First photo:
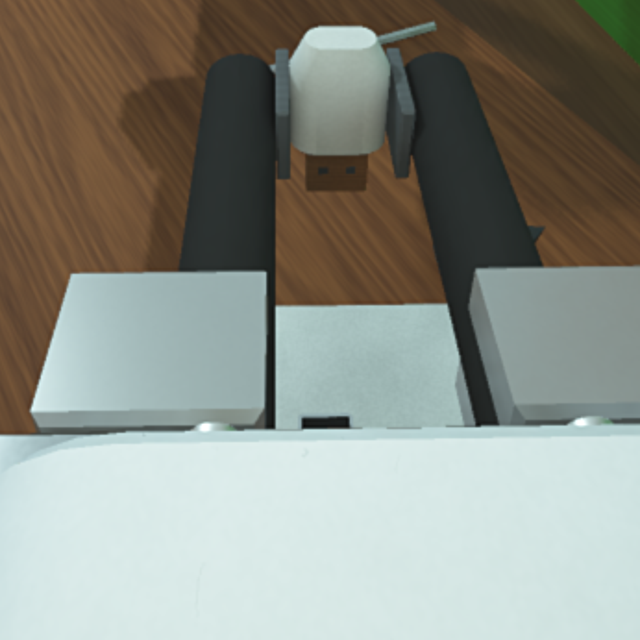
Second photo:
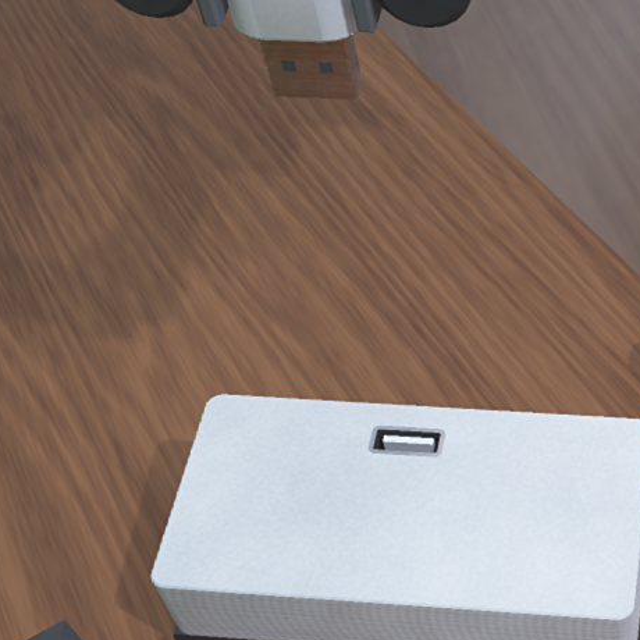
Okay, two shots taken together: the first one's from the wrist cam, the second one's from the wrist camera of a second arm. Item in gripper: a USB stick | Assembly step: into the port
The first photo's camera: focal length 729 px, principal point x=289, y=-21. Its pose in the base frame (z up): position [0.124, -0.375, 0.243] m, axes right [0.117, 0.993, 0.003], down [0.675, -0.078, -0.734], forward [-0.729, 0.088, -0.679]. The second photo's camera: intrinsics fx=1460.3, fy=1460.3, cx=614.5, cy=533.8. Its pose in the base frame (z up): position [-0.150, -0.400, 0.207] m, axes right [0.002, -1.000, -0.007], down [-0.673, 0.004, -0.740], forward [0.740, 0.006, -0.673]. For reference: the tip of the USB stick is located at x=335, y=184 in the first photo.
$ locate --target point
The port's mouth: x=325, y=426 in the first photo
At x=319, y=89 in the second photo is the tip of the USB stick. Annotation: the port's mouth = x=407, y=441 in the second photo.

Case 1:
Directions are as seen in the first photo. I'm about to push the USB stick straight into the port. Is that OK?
Yes. It's lined up and straight, so slide it straight in.
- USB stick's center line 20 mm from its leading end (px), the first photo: x=338, y=104
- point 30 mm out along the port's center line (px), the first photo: x=328, y=351
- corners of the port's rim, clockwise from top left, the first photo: x=301, y=417, x=349, y=416, x=351, y=435, x=301, y=436
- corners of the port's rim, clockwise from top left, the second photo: x=377, y=429, x=441, y=432, x=436, y=453, x=372, y=449
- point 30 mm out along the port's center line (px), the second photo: x=380, y=336
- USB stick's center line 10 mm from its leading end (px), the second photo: x=304, y=30
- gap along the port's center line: 83 mm
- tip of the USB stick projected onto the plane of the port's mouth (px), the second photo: x=406, y=441
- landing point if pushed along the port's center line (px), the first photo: x=325, y=426
